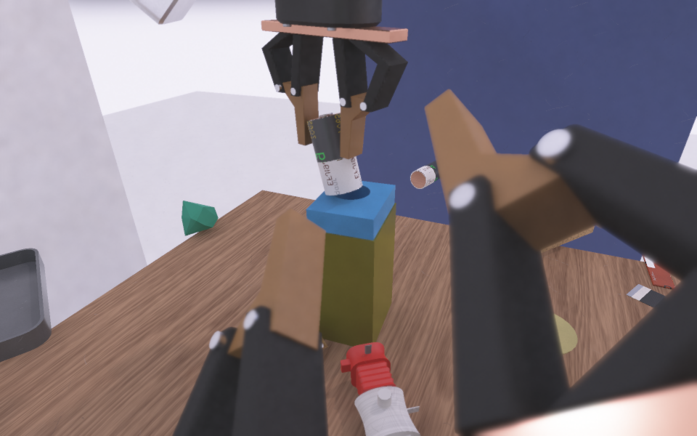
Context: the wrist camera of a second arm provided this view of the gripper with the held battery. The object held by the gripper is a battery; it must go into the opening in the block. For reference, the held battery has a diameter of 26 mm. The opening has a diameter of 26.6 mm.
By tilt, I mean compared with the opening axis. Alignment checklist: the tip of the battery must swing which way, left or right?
left
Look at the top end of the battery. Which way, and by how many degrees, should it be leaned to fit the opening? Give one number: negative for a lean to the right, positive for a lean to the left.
-12°
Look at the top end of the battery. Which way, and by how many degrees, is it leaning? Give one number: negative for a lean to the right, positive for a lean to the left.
+12°
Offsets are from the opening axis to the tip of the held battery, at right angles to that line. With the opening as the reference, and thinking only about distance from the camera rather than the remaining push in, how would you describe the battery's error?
Closer to the camera than the target
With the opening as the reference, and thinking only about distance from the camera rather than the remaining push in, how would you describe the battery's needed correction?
Further from the camera
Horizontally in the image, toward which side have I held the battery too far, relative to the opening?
The left.
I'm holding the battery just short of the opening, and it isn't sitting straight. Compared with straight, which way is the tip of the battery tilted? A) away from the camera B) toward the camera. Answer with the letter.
B
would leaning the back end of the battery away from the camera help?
no
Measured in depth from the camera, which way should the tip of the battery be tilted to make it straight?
Away from the camera
